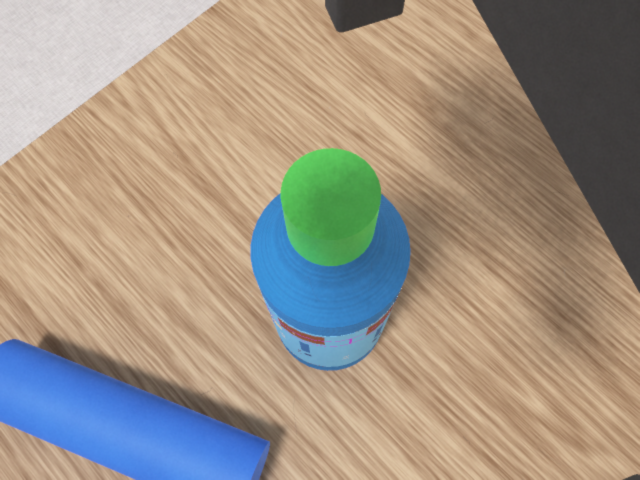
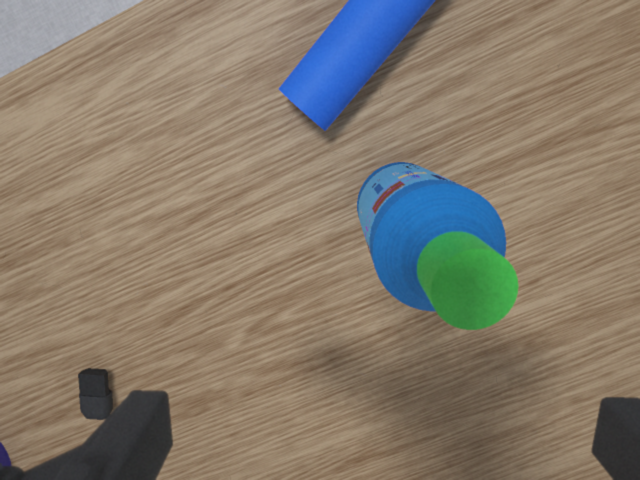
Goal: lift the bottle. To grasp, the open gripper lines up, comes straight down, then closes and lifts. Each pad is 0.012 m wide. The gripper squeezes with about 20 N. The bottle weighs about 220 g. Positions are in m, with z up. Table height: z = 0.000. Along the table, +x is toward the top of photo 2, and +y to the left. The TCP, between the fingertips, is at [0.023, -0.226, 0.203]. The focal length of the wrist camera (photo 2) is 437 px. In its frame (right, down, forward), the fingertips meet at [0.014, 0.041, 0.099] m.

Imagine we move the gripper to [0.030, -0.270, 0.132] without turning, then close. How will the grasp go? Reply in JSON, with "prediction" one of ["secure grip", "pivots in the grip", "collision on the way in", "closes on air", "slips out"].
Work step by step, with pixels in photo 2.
Open fingertips: [349, 283] and [605, 286]
Their height above the table: 0.132 m
Way in: clear.
The fingers overlap it by 0.024 m from their tips.
Width at the pads: 0.028 m
Once gripped, the pads press on it about 5° from head-on.
Weight: about 220 g
Center of mass: [418, 226], 0.007 m horizontally from the middle of where it's gripped
The pads can hold that.
Answer: {"prediction": "secure grip"}
